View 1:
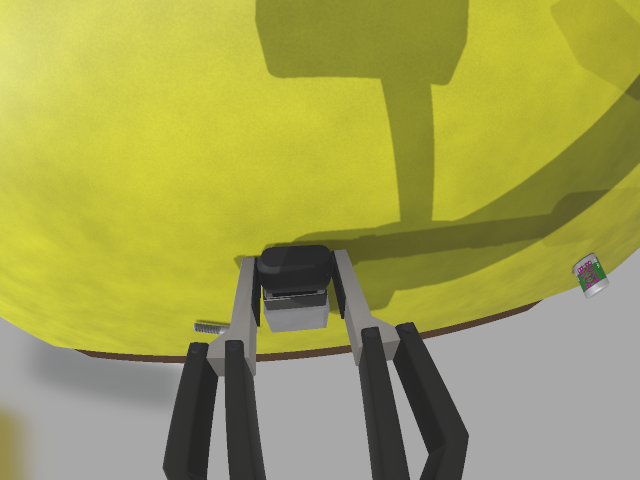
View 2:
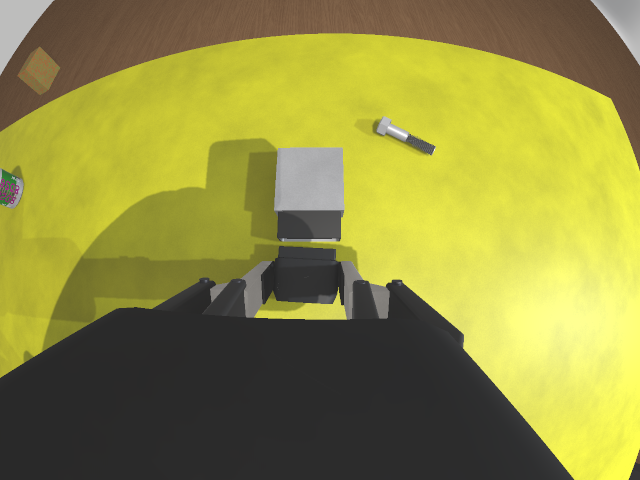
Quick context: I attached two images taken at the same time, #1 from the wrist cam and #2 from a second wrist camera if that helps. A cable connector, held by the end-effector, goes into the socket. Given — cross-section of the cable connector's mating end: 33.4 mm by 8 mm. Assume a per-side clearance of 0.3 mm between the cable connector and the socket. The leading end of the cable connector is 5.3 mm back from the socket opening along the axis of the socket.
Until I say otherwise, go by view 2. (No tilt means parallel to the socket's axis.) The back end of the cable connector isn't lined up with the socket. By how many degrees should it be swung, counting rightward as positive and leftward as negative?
+3°
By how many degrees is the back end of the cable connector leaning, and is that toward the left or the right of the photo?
3°, toward the left.
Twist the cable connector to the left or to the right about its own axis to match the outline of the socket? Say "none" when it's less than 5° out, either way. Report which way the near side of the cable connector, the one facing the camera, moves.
none
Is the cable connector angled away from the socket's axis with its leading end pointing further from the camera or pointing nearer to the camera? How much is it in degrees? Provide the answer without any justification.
0°
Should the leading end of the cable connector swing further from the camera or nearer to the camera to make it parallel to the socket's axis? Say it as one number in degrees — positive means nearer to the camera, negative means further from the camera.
0
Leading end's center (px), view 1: (295, 285)
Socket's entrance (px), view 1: (294, 288)
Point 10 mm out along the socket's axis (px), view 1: (293, 281)
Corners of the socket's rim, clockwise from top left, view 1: (265, 284), (322, 279), (324, 292), (265, 297)
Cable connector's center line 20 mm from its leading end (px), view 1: (295, 268)
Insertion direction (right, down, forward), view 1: [-0.03, 0.58, 0.82]
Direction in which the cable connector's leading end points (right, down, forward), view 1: [-0.08, 0.58, 0.81]
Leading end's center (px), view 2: (307, 248)
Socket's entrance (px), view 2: (309, 239)
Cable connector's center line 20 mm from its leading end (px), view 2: (305, 282)
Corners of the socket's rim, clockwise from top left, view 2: (279, 238), (338, 238), (337, 241), (282, 241)
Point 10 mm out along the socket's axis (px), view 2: (309, 256)
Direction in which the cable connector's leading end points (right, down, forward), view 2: [0.05, -0.98, 0.19]
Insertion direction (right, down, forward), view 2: [0.00, -0.98, 0.20]
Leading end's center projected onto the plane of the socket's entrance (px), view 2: (307, 239)
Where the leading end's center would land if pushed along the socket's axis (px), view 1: (296, 289)
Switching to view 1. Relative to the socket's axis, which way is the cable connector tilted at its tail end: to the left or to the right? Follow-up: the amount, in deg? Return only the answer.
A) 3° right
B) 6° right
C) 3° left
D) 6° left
A
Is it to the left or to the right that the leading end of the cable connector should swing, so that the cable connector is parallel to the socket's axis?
Right
